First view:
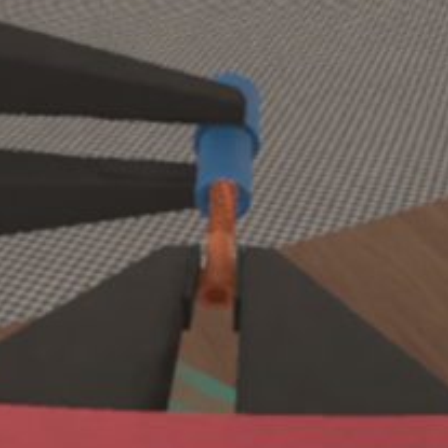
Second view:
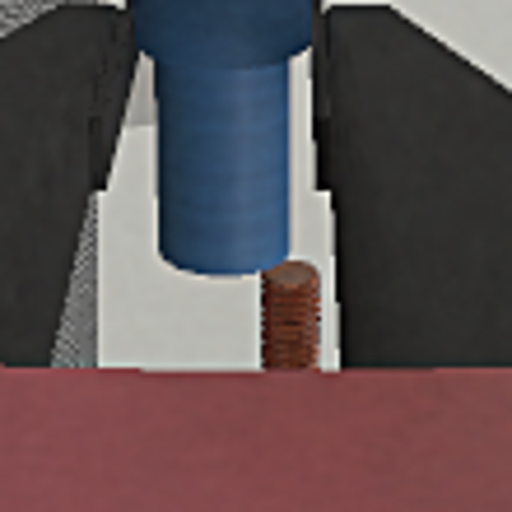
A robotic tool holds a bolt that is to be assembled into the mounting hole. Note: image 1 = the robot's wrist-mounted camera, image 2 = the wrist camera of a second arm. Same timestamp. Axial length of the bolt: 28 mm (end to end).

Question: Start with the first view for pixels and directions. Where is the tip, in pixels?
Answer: (223, 188)
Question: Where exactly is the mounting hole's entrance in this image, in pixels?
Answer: (223, 202)
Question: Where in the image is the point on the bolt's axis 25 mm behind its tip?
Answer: (217, 284)
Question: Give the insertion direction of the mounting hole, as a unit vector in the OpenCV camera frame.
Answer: [0.01, -0.63, 0.77]
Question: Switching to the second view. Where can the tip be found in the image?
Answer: (290, 272)
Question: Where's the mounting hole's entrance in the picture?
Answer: (225, 247)
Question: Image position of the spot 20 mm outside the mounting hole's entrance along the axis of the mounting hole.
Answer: (227, 457)
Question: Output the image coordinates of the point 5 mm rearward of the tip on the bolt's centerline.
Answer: (290, 326)
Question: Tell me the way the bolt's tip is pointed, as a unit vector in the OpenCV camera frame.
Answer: [0.00, -0.97, -0.24]
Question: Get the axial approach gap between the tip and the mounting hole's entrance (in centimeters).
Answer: 0.23 cm
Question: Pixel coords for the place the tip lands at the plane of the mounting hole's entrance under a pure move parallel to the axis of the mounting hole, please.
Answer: (290, 246)
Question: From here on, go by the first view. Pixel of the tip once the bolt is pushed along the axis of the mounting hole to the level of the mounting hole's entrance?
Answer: (224, 180)
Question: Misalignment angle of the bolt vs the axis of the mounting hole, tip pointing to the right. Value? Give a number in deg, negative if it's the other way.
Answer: 0
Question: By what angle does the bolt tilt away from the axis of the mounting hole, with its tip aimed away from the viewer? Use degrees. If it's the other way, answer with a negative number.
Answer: 0
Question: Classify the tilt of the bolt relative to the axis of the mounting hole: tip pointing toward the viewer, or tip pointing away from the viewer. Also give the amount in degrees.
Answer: 0°
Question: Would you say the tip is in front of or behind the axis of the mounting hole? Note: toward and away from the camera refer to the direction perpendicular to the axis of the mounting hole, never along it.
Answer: In front
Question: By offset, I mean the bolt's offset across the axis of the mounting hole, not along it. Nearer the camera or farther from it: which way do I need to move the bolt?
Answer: Farther from it.
